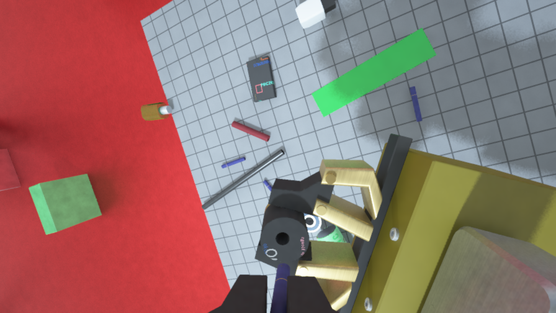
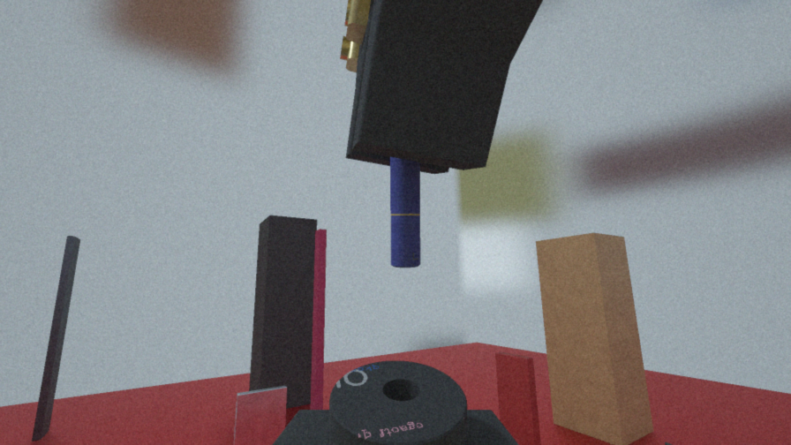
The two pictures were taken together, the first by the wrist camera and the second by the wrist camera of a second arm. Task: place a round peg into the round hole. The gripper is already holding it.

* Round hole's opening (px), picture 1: [282, 238]
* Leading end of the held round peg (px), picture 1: [283, 268]
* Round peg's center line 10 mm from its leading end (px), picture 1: [281, 289]
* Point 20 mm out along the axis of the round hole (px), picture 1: [283, 268]
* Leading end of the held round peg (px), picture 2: [405, 266]
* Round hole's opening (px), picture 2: [401, 389]
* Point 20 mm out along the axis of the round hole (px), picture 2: [404, 268]
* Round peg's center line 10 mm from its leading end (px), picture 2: [405, 201]
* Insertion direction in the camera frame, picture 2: [-0.03, 1.00, 0.09]
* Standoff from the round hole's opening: 20 mm
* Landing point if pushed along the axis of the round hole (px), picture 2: [401, 390]
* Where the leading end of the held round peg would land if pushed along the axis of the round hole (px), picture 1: [283, 238]
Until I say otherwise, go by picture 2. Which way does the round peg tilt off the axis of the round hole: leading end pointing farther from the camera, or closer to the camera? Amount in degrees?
5° closer
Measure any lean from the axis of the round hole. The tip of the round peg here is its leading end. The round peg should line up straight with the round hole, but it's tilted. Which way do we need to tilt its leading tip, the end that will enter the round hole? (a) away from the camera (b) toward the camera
a
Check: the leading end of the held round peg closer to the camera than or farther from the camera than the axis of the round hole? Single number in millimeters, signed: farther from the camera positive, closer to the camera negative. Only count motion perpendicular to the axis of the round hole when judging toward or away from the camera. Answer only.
0
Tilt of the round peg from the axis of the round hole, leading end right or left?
Right
